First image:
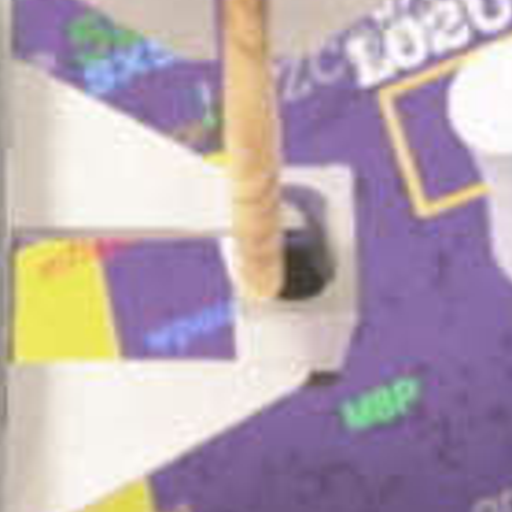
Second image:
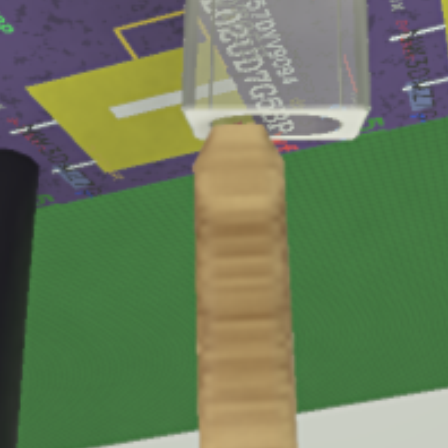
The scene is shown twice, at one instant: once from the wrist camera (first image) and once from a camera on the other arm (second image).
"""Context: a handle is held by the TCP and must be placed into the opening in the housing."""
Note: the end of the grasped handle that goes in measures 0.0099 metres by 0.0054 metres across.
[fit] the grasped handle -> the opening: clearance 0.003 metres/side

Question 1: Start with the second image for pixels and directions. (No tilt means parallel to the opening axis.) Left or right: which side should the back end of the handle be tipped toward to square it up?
Left
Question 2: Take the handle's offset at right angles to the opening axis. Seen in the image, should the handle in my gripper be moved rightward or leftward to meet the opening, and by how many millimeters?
Rightward, 4 mm
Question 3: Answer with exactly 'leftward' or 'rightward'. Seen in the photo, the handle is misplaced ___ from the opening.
leftward
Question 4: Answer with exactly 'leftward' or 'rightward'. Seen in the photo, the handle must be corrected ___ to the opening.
rightward
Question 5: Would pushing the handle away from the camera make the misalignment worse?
No
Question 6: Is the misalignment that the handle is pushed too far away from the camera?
No
